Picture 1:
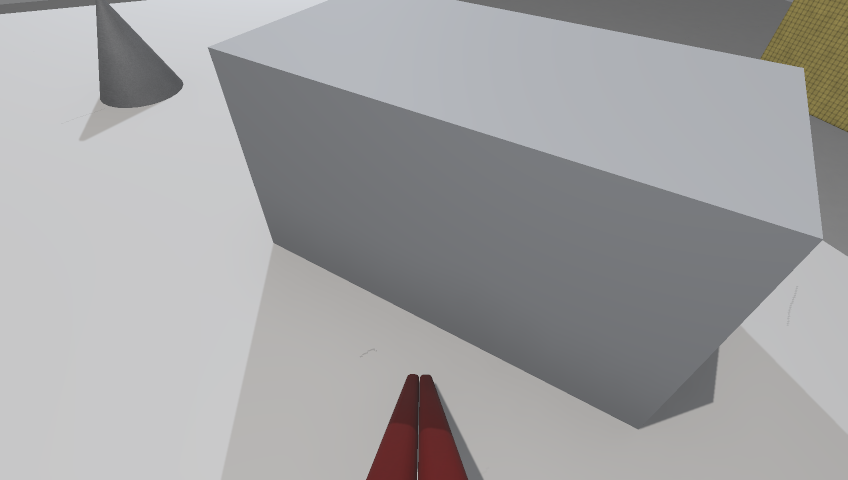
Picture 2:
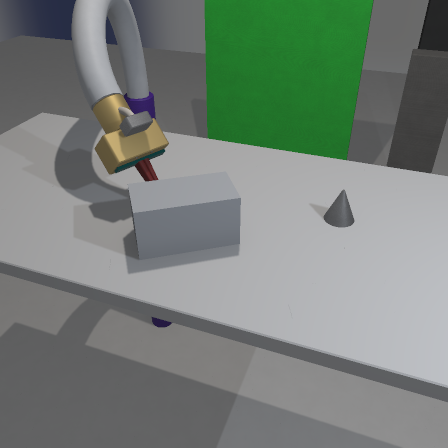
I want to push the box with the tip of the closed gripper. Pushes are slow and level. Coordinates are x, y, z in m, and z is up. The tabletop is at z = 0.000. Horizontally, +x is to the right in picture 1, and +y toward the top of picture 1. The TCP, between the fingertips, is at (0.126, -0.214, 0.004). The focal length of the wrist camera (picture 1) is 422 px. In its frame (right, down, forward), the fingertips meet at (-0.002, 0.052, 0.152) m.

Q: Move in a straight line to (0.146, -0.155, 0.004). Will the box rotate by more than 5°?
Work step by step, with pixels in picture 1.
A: The push goes from (419, 384) to (464, 262).
In picture 1, it goes mostly up.
The center of mass is at (484, 173). Projected to the push's height, it's at (474, 245).
The push's line passes through the center of mass.
Pushing up, through the center of mass, slides it with almost no turn.
Answer: No.

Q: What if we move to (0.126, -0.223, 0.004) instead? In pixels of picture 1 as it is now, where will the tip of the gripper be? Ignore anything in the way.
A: (419, 408)

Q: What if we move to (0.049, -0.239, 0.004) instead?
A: (178, 455)

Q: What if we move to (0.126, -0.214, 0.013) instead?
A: (419, 372)
